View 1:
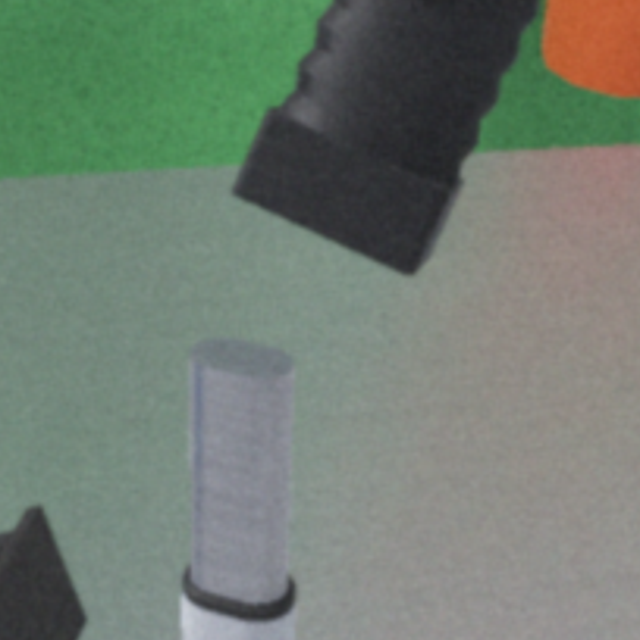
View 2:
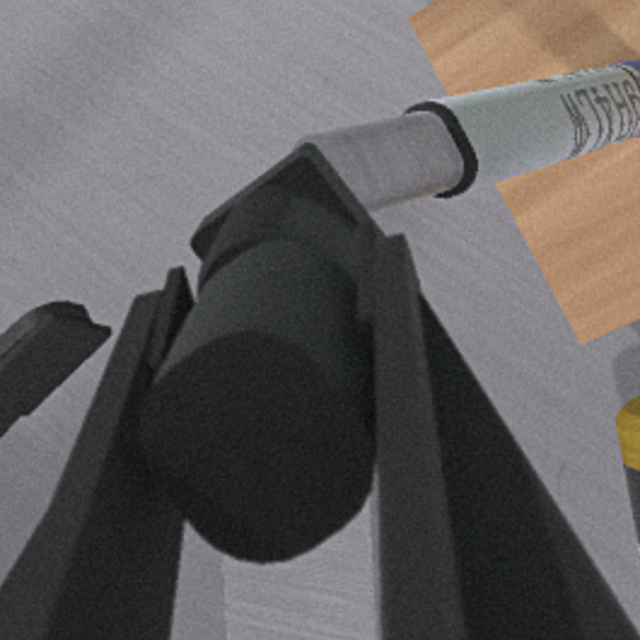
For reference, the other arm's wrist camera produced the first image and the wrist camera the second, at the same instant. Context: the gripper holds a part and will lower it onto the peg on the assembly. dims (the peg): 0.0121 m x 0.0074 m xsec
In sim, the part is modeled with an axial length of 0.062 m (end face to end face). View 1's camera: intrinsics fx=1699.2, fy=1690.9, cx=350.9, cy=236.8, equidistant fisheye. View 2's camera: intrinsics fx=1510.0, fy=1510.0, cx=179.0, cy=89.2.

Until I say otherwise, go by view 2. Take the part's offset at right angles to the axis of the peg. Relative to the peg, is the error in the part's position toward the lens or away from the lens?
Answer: Toward the lens
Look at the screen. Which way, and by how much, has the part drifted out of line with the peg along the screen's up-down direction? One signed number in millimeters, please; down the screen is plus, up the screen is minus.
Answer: +8.0 mm
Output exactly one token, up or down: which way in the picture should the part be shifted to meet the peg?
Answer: up
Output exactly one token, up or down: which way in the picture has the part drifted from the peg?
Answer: down
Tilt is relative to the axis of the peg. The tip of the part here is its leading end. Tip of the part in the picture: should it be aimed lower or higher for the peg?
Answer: lower
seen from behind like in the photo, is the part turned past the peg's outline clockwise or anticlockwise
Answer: anticlockwise
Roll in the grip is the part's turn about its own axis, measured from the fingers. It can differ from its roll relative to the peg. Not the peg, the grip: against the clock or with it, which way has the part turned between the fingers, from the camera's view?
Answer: against
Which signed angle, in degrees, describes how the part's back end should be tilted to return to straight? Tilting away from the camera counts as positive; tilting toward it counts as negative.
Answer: +24°
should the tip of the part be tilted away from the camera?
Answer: no
